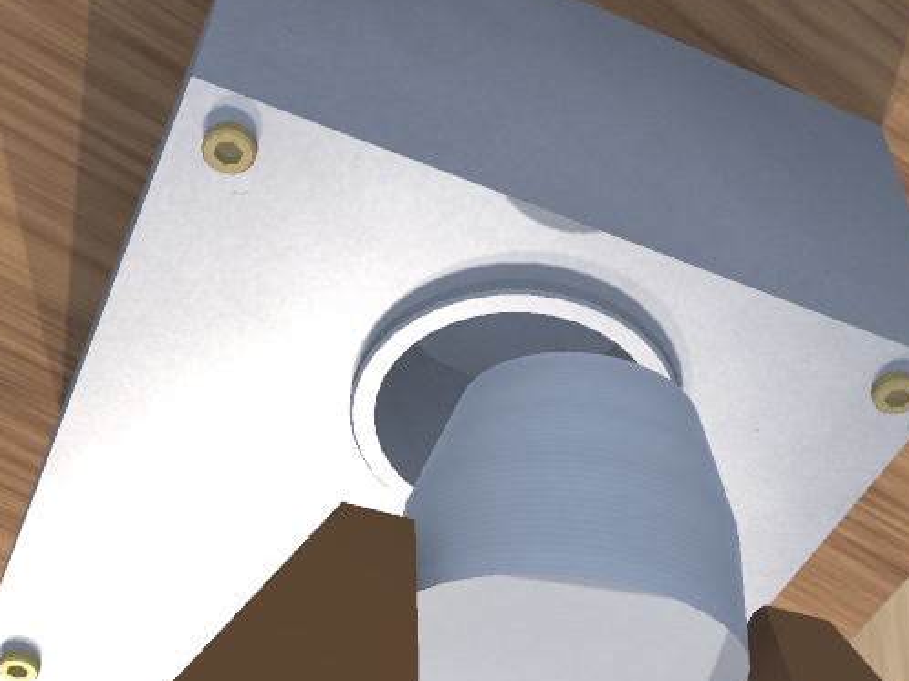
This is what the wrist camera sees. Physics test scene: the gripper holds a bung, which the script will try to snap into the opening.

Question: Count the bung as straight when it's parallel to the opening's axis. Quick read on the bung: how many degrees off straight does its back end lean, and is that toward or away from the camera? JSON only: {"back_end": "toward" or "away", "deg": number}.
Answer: {"back_end": "away", "deg": 14.8}

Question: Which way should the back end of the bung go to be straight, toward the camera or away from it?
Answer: Toward the camera, by 14.8°.

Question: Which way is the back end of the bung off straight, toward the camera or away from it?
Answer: Away from the camera, by 14.8°.

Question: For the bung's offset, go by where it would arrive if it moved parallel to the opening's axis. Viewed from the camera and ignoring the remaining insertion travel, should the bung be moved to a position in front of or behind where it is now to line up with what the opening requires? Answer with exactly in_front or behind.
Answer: behind

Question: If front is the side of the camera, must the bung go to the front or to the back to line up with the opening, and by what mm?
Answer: To the back, 14 mm.

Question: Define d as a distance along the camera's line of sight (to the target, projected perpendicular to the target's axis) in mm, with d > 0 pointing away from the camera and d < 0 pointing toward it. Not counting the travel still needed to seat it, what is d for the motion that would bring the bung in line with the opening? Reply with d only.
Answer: 14

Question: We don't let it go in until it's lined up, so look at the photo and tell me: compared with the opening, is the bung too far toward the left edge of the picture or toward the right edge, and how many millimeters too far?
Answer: Toward the right edge, 6 mm

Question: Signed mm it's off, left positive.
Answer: -6 mm

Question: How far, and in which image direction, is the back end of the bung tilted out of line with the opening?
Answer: 5.5° to the left
